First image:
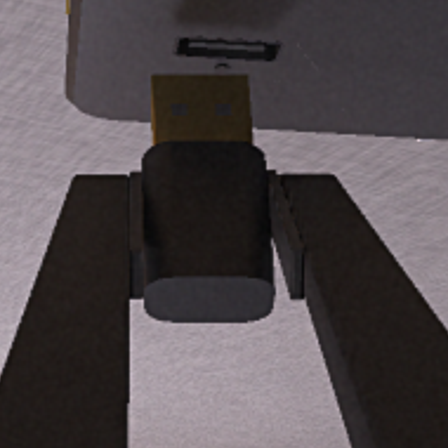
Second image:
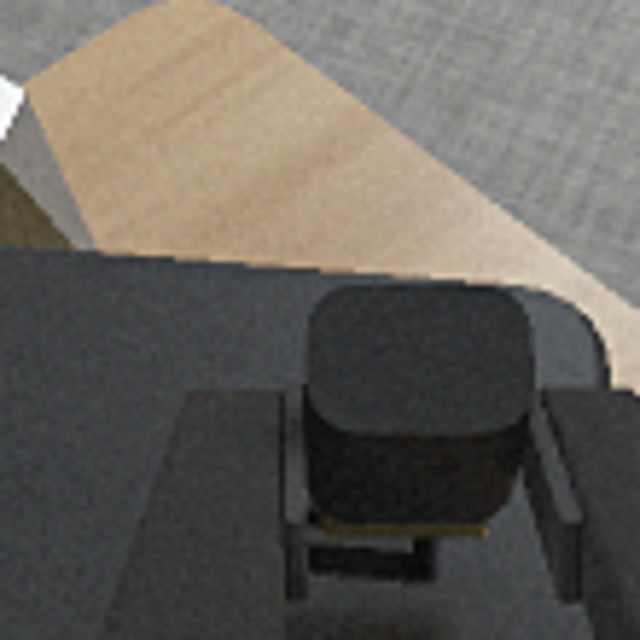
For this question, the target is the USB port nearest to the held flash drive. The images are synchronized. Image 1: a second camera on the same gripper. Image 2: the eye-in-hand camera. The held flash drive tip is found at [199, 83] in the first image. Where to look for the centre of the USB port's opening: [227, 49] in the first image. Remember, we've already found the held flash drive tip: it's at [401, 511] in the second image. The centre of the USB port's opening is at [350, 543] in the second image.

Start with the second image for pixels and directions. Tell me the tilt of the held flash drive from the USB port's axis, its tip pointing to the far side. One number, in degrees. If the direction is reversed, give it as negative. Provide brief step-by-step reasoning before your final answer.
If it were straight, the held flash drive would be seen about 33° from end-on
It's seen about 19° from end-on
Its rear end leans 33 - 19 = 14° to the near side, so its tip points to the far side
Answer: 14

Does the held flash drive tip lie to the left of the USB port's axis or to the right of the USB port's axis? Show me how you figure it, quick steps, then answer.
Tip at [401, 511], USB port at [350, 543]
Gap along the axis ≈ 5.0 mm
Pushed straight in, it lands at [397, 547]
Its miss has a component of 47.1 px right
Scale that way ≈ 13.16 px/mm
Offset = 47.1 / 13.16 = 3.6 mm
Answer: Right
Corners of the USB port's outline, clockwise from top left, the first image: [179, 37], [281, 43], [274, 60], [175, 54]
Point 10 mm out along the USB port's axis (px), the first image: [227, 123]
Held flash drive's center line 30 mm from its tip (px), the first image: [209, 299]
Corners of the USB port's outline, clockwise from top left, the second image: [270, 506], [435, 521], [433, 580], [264, 565]
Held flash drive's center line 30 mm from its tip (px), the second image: [419, 358]
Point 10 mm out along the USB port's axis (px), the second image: [357, 469]
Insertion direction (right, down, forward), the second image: [0.00, 0.67, 0.74]
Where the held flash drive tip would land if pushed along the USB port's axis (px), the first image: [199, 47]

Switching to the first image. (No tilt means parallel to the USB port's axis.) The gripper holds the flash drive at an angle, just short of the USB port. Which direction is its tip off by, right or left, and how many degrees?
Left, 3 degrees

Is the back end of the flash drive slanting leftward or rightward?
It slants rightward.

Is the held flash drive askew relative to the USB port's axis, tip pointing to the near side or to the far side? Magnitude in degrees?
Far side, 14°

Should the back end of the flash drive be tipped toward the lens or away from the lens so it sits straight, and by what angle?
Away from the lens, 14°

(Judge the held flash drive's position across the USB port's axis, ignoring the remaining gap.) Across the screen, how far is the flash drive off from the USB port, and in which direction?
3.6 mm to the left

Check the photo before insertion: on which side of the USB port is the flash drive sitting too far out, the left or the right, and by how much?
The left, 3.6 mm
